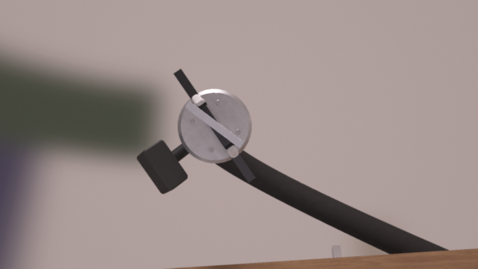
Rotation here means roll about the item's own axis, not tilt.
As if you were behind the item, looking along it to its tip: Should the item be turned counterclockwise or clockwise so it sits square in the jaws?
Counterclockwise
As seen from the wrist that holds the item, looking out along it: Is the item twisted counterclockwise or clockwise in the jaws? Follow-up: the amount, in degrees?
Clockwise, 18.8 degrees
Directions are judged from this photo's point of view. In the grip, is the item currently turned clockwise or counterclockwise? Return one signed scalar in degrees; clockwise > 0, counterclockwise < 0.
-18.8
